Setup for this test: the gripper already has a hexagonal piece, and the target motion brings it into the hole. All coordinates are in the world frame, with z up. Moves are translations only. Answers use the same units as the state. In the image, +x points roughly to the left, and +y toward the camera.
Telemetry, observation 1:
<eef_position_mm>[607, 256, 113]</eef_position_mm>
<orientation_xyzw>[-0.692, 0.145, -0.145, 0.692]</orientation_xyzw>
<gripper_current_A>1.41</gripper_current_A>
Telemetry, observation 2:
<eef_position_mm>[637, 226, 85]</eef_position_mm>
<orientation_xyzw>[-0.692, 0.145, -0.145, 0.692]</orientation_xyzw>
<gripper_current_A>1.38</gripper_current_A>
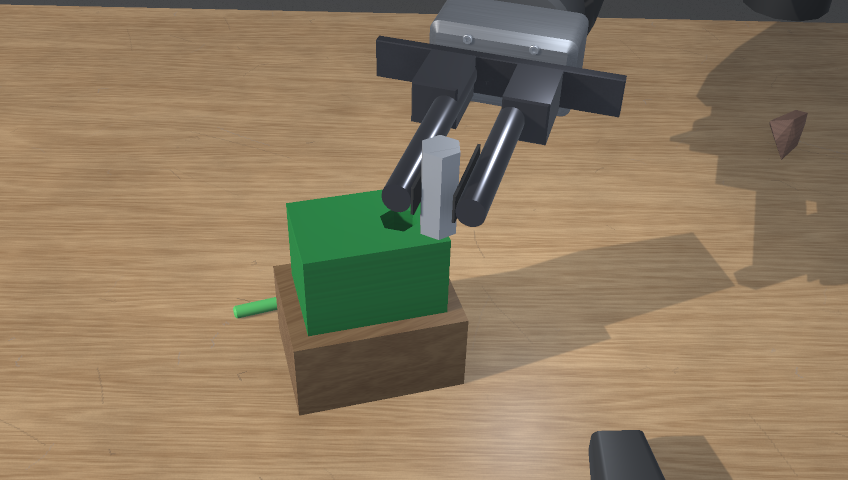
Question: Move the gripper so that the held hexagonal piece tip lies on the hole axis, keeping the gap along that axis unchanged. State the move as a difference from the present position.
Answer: [15, -17, 0]
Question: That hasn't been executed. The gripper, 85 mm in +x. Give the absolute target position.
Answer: [722, 226, 85]
